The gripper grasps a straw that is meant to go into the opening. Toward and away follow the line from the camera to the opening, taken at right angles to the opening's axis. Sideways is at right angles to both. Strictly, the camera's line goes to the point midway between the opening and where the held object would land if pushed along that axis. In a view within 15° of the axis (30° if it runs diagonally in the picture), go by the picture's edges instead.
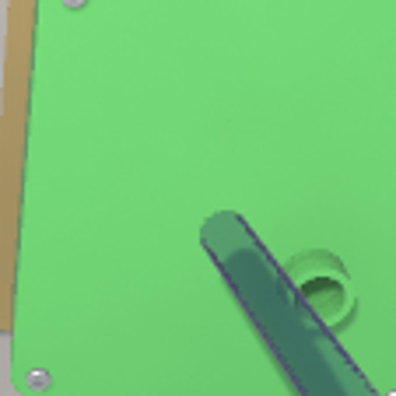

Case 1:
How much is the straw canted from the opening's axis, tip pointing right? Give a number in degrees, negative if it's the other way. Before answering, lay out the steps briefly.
Tip at (223, 233)
30 mm back along its center line: (285, 319)
If it were straight, that would be at (252, 330)
The difference has a component of 34.1 px right
At about 7.11 px/mm, that's 34.1 / 7.11 = 4.8 mm
Its tail end leans asin(4.8 / 30) = 9° that way, so its tip points left
Final answer: -9

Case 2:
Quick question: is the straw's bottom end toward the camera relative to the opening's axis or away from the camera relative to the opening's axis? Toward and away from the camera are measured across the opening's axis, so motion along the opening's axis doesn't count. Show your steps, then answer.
Tip at (223, 233), opening at (319, 298)
Gap along the axis ≈ 12.6 mm
Pushed straight in, it lands at (213, 199)
Its miss has a component of 128.8 px toward the camera
Scale that way ≈ 4.86 px/mm
Offset = 128.8 / 4.86 = 26.5 mm
Final answer: Toward
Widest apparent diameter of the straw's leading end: 51 px
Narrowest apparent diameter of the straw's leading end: 43 px
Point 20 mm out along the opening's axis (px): (344, 360)
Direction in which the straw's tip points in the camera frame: [-0.15, -0.44, 0.89]
